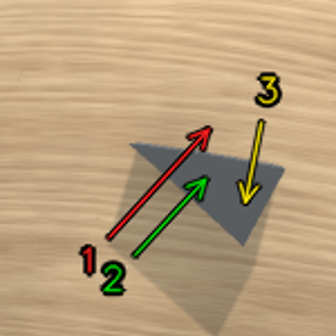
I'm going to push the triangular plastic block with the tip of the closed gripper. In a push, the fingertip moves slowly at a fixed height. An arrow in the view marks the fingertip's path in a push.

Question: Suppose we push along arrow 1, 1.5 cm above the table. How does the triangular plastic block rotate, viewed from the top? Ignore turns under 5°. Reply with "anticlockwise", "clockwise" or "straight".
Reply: clockwise
